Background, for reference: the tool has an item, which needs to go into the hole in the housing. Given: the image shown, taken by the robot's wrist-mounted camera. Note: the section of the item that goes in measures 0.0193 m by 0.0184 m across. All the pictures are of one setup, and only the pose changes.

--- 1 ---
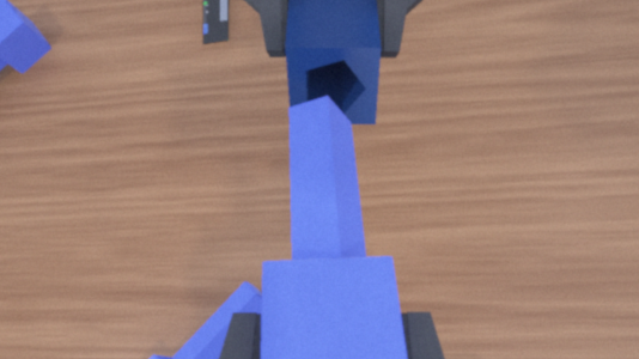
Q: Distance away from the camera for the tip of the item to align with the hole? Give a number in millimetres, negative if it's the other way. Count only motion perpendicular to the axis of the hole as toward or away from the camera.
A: -0.6

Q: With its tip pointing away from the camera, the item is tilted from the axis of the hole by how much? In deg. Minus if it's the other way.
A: -1

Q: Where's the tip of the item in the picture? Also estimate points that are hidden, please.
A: (317, 121)

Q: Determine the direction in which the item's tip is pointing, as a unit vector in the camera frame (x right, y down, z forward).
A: [-0.07, -0.82, 0.57]

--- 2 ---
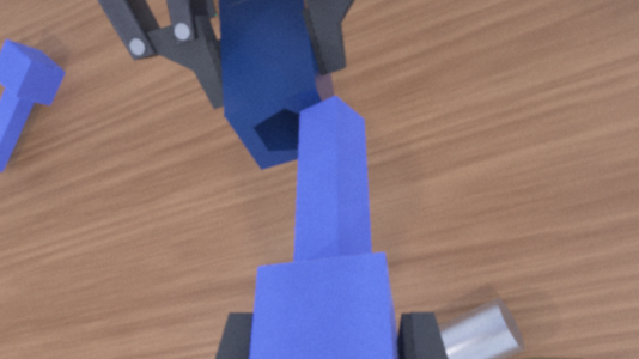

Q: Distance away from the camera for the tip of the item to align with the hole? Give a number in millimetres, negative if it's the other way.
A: +4.3

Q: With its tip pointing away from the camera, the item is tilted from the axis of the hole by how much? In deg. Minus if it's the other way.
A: +11

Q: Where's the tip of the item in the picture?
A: (331, 121)

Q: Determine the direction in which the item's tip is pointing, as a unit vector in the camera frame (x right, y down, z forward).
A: [-0.02, -0.82, 0.58]

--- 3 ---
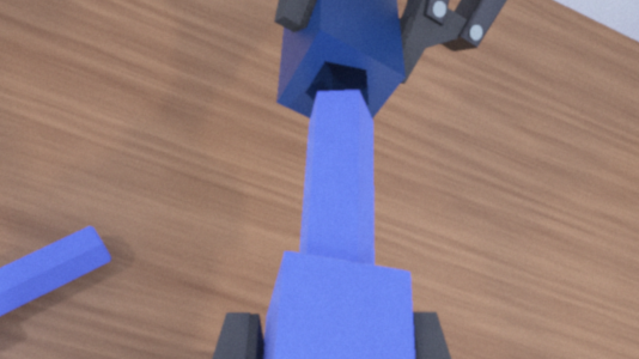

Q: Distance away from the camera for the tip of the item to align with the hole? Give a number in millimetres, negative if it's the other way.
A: -2.9

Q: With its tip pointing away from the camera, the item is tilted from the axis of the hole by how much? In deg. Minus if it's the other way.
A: -2

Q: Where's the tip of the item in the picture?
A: (340, 111)

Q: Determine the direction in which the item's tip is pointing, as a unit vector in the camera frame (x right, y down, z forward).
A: [0.02, -0.85, 0.53]

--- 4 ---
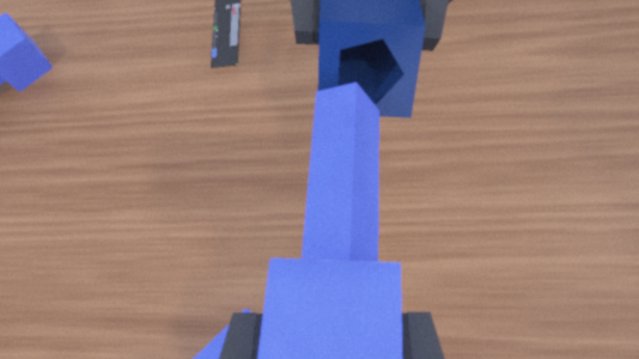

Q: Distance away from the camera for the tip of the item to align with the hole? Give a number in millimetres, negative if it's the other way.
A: -8.9

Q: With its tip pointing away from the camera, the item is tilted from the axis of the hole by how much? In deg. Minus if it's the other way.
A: -10

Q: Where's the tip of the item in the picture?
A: (344, 106)

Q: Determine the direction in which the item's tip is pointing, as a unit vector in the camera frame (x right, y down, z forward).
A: [0.03, -0.86, 0.51]

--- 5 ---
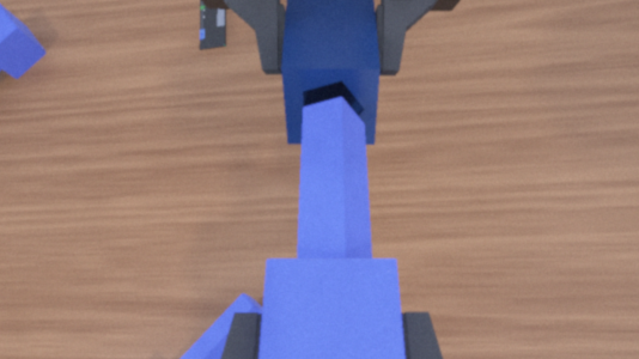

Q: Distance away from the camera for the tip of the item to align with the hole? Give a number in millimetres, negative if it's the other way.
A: 0.0

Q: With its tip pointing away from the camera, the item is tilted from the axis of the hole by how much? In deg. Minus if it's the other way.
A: 0

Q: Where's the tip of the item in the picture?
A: (331, 121)

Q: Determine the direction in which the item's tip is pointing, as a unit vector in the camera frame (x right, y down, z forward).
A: [-0.02, -0.82, 0.58]

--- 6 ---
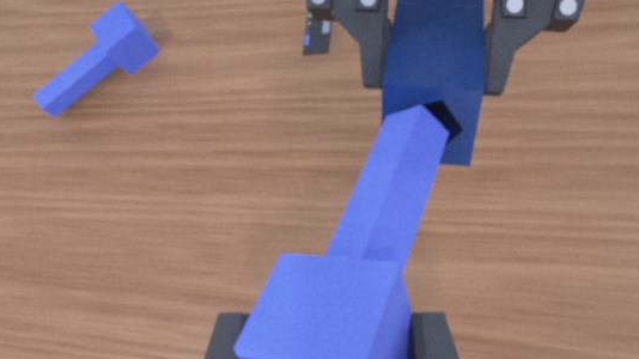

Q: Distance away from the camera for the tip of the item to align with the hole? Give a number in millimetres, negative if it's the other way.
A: -0.1

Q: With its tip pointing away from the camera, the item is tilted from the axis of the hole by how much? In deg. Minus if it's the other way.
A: 0

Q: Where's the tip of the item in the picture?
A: (416, 130)

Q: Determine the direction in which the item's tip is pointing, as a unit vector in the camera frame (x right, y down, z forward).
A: [0.30, -0.78, 0.56]

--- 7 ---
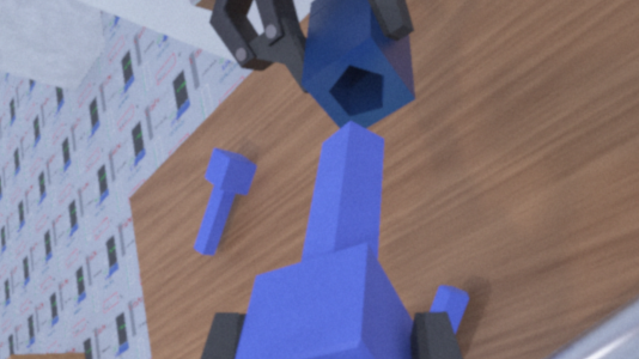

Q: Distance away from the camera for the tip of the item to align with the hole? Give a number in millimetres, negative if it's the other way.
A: -1.6

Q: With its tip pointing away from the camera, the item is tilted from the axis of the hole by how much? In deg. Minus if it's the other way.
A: +4

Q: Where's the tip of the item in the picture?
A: (354, 147)

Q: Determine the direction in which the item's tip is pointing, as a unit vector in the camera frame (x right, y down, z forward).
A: [0.07, -0.74, 0.67]

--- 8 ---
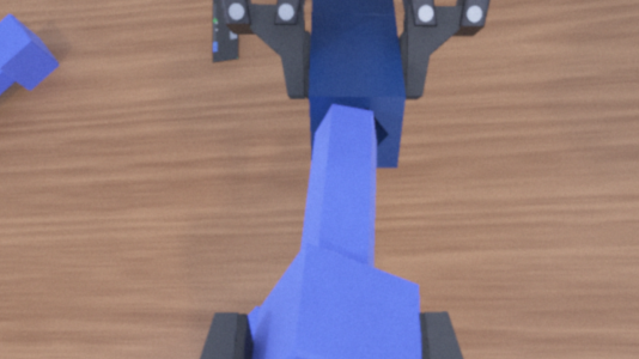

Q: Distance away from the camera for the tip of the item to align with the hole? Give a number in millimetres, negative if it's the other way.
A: +4.1

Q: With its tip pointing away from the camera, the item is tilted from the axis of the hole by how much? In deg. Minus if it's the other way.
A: +2

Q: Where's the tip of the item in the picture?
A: (348, 128)

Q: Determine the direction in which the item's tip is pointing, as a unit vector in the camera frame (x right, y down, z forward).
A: [0.04, -0.80, 0.60]
